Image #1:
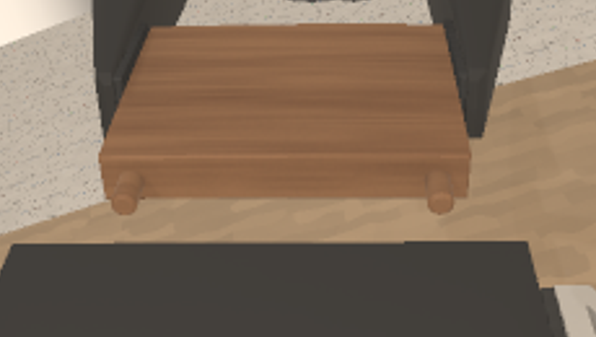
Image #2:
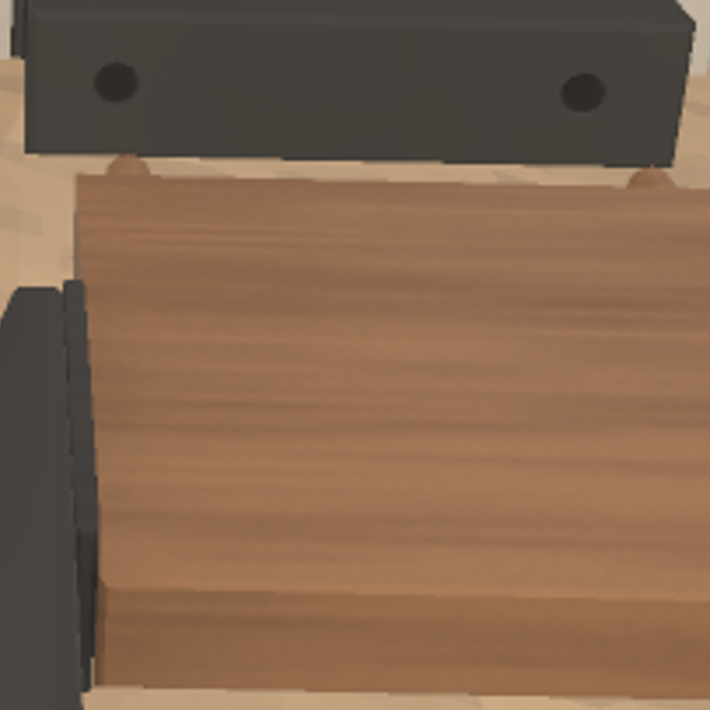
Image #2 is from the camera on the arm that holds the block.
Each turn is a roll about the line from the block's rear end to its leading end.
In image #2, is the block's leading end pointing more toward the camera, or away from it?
away
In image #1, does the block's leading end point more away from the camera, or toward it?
toward
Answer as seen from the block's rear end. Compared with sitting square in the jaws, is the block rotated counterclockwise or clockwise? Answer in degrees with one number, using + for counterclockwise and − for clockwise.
0
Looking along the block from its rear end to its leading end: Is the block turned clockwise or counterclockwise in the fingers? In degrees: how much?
0°
